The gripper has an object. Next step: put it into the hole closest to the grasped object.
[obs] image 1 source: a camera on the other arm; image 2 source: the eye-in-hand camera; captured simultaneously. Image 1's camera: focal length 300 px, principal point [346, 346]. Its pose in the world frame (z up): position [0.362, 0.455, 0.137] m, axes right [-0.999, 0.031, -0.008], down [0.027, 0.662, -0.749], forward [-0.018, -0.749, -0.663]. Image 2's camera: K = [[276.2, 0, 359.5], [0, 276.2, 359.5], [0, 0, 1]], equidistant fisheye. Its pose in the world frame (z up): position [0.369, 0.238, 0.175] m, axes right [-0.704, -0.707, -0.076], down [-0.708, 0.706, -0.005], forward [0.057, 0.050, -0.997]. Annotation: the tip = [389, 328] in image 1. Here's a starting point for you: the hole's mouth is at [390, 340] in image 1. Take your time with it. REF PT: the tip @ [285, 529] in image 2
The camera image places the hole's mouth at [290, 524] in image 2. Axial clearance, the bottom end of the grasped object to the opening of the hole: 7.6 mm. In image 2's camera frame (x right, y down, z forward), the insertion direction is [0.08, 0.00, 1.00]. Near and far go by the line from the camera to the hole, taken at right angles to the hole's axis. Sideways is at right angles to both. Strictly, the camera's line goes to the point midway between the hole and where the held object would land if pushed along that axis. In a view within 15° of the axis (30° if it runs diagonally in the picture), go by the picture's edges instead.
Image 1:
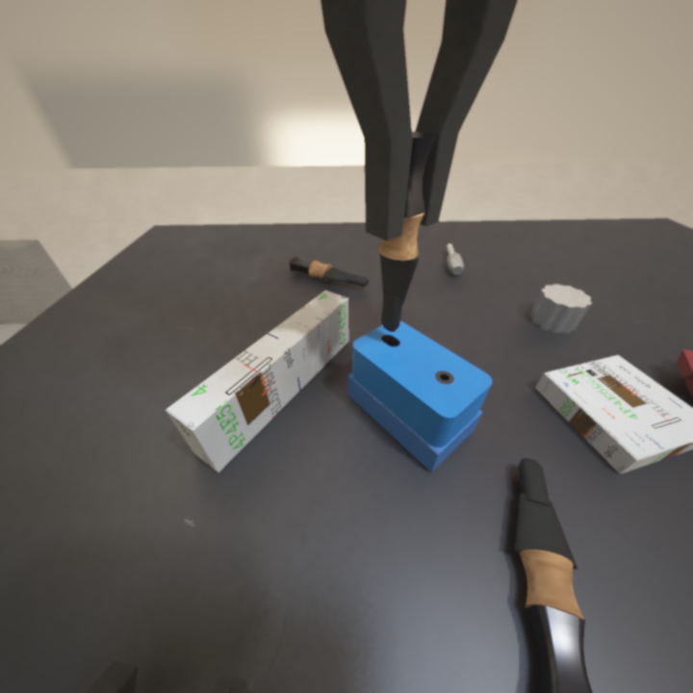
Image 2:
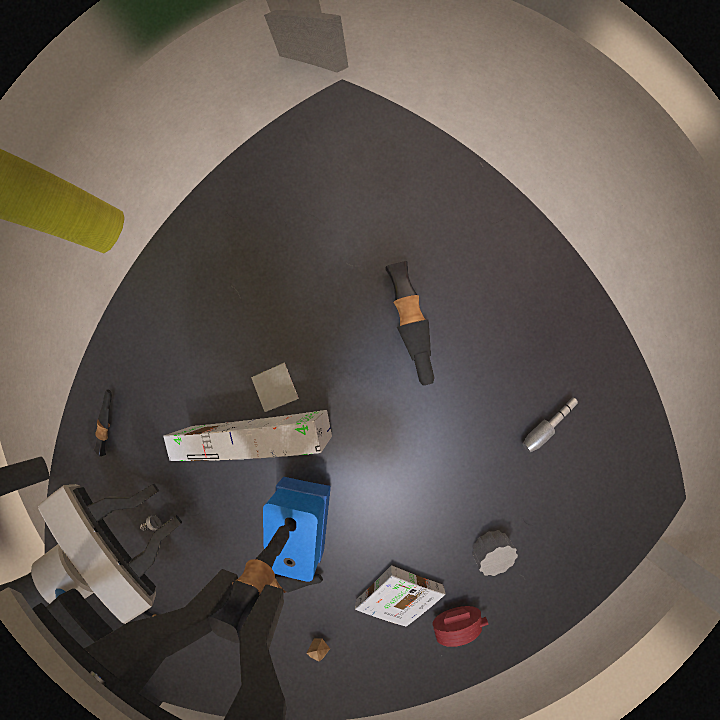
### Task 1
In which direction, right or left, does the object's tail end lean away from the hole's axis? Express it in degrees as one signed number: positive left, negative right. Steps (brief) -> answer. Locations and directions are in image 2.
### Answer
Tip at [285, 529]
50 mm back along its center line: [250, 587]
If it were straight, that would be at [250, 587]
The difference has a component of 0.4 px left
At about 2.39 px/mm, that's 0.4 / 2.39 = 0.2 mm
Its tail end leans asin(0.2 / 50) = 0° that way
Answer: 0
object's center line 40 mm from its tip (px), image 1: [398, 247]
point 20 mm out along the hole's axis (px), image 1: [394, 306]
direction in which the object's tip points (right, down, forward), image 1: [0.01, 0.75, 0.66]
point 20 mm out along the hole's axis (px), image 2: [279, 543]
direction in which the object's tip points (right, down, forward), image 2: [0.08, 0.01, 1.00]
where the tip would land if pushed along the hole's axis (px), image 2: [289, 523]
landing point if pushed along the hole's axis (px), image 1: [388, 340]
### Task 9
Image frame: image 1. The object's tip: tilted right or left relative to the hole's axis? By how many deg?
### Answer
0°
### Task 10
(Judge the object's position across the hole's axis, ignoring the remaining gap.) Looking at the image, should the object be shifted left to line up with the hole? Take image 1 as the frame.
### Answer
No
